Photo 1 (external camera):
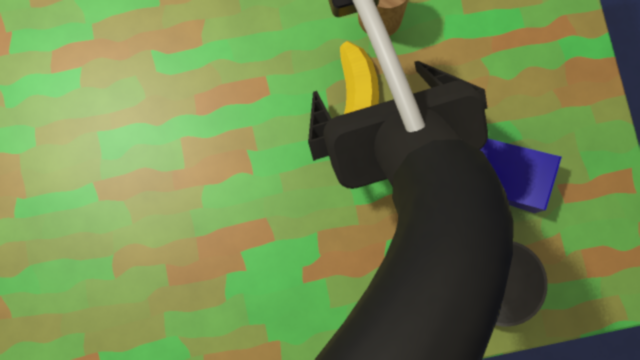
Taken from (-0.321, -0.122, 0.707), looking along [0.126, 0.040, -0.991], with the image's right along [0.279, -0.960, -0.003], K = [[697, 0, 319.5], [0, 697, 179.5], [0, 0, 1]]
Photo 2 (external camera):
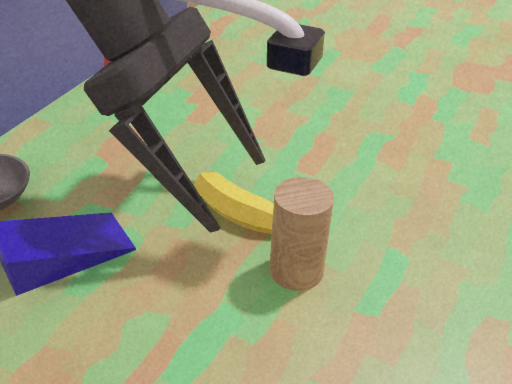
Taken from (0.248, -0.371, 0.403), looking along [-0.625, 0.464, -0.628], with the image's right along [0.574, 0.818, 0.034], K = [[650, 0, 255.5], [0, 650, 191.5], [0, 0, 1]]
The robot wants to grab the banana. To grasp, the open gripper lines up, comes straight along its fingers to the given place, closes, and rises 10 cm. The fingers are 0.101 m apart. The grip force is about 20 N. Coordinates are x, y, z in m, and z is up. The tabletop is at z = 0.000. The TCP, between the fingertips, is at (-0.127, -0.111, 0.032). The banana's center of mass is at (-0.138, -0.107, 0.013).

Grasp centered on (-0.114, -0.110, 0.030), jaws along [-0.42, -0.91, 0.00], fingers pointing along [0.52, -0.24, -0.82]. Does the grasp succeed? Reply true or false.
false
